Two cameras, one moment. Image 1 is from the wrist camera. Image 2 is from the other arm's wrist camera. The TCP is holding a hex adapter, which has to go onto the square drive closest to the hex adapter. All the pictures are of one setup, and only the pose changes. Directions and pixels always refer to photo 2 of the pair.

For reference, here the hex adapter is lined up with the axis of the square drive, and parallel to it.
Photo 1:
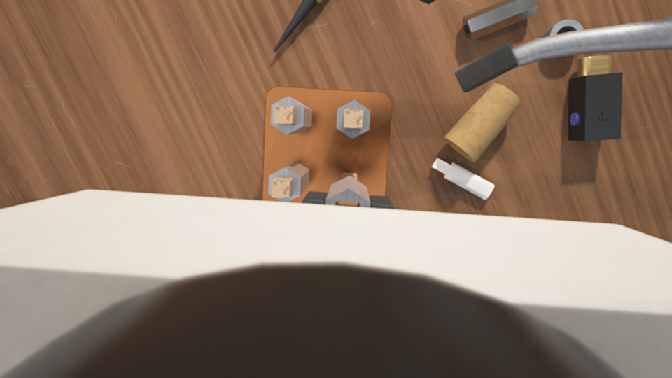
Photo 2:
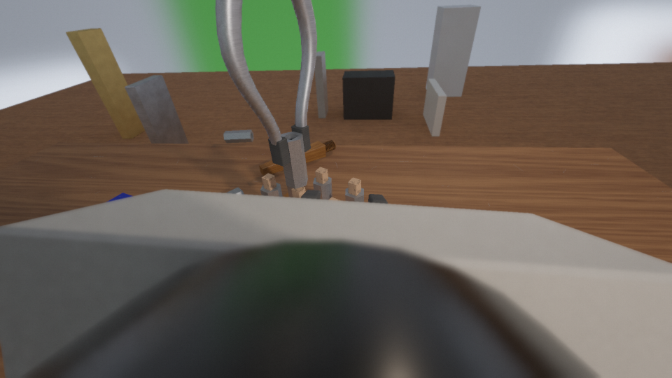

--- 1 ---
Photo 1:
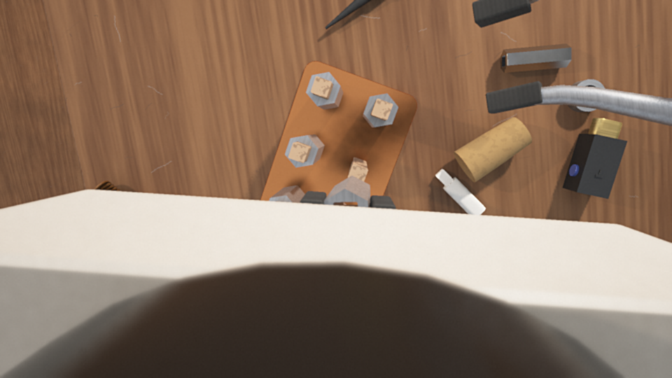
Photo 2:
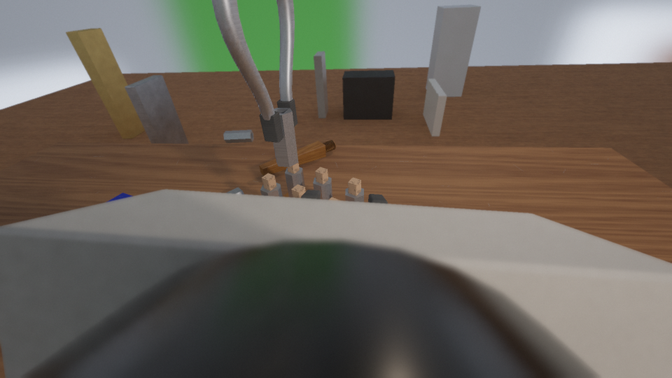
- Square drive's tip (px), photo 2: (298, 188)
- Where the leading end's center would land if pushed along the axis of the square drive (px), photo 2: (291, 185)
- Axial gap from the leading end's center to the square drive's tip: 25.8 mm

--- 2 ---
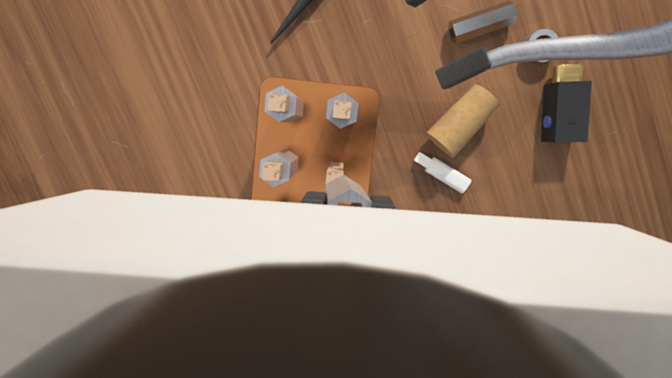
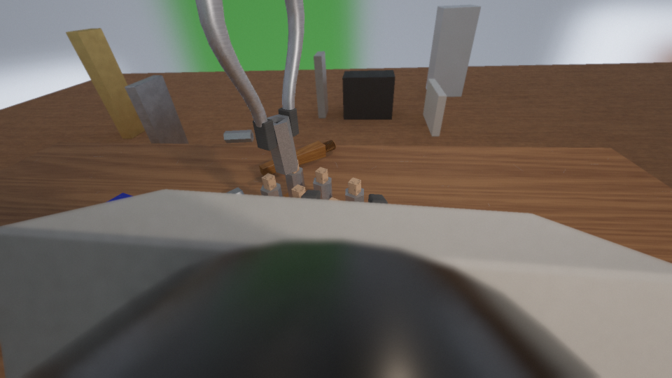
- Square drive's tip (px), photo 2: (298, 188)
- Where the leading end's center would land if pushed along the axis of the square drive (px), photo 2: (291, 189)
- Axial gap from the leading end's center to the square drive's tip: 22.8 mm

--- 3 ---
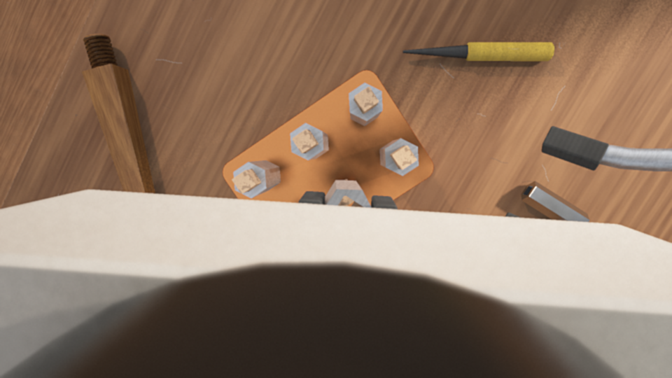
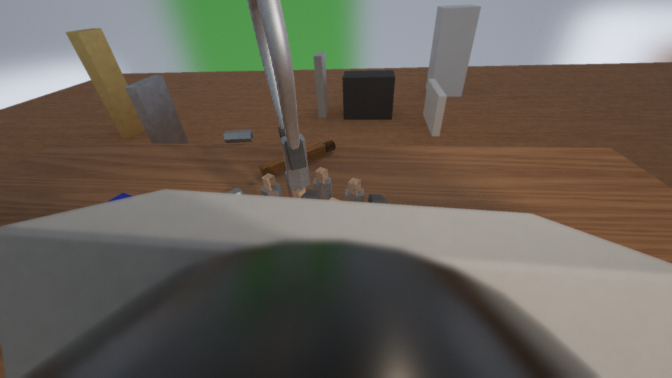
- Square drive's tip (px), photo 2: (298, 188)
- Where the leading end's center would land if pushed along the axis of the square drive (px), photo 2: (299, 188)
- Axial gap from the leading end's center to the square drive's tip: 6.2 mm
